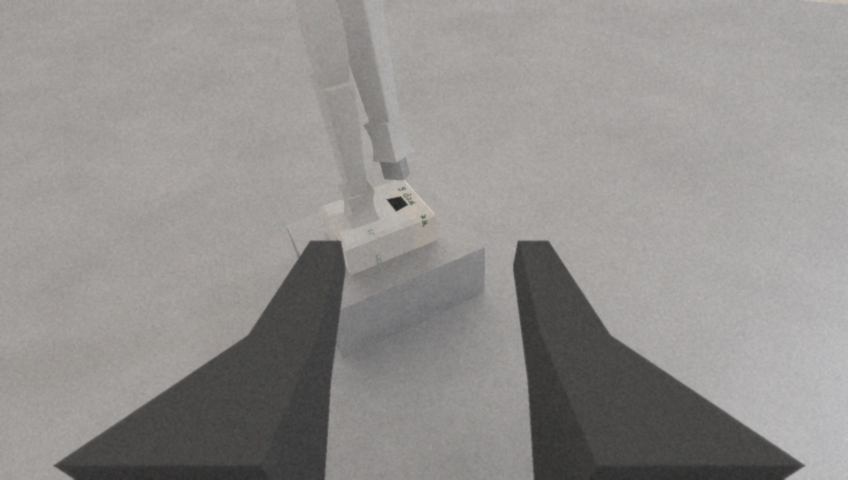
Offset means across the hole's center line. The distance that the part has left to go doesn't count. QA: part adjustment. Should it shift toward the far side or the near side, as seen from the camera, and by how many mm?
Far side, 3.4 mm
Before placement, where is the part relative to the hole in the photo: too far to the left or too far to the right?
It's too far to the right.
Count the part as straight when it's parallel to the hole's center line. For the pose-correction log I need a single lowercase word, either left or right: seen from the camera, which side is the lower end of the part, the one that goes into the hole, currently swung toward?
right
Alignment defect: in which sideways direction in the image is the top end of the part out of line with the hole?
Left
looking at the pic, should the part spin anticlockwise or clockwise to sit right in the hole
clockwise
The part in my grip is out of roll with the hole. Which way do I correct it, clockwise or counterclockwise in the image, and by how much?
Clockwise, by 30°.
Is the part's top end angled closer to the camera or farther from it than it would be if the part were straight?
It's angled farther from the camera.
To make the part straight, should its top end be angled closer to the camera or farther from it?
It should be angled closer to the camera.
